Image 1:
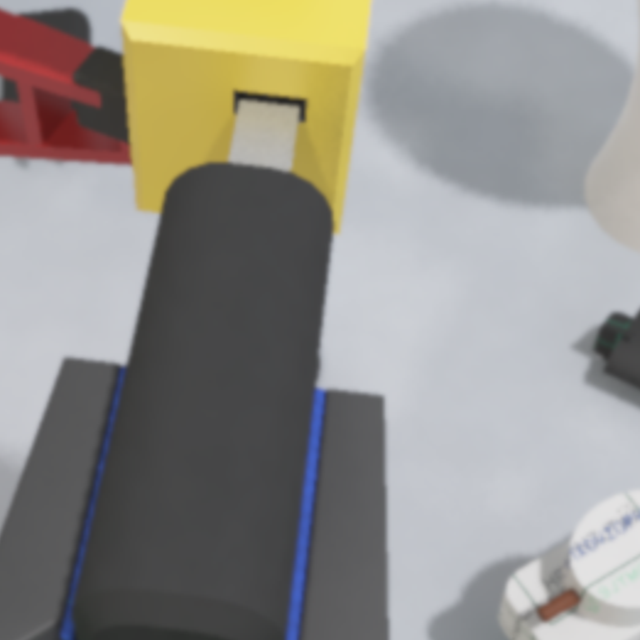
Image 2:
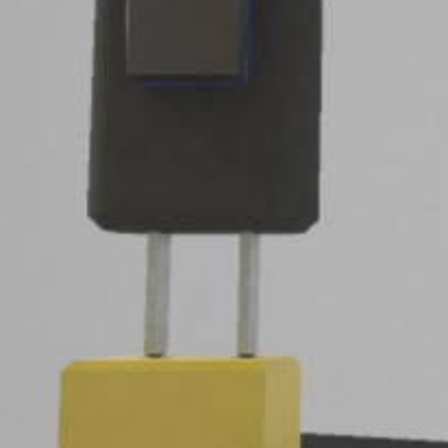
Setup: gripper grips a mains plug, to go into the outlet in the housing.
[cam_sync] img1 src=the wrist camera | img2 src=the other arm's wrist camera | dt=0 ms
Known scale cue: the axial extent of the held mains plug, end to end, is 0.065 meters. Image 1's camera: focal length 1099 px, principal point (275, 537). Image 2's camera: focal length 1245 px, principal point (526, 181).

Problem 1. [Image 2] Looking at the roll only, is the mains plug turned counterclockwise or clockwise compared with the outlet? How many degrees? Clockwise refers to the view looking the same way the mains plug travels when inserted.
0°
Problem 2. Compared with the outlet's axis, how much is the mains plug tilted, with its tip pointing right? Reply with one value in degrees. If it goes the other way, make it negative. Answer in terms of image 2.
0
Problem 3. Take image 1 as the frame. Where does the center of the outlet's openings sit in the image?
(267, 153)
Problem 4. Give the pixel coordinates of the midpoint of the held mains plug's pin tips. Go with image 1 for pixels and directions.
(267, 154)
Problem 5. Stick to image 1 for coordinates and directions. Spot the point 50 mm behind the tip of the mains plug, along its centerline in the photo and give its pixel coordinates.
(202, 543)
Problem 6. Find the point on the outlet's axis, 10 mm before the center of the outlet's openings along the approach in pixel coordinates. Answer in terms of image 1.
(256, 218)
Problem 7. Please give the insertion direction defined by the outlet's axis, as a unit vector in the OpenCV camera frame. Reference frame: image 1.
[0.11, -0.87, 0.49]
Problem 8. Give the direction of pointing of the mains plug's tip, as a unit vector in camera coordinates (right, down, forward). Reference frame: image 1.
[0.11, -0.87, 0.49]
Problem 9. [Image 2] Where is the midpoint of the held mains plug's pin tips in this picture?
(201, 356)
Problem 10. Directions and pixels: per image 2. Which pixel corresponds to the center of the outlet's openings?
(201, 357)
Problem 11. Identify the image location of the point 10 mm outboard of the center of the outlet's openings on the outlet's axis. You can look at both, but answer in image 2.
(203, 284)
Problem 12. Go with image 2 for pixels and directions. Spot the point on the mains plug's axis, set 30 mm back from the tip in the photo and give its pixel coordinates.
(207, 141)
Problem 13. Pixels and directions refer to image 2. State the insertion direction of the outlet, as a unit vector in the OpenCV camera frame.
[0.00, 0.99, -0.11]
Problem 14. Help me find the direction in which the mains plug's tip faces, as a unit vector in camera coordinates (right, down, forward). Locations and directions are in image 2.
[0.00, 0.99, -0.11]
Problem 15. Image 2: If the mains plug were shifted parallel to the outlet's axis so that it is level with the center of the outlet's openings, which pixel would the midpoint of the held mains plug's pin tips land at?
(201, 357)
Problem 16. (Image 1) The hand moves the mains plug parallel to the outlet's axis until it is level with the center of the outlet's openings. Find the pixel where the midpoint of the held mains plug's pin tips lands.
(267, 153)
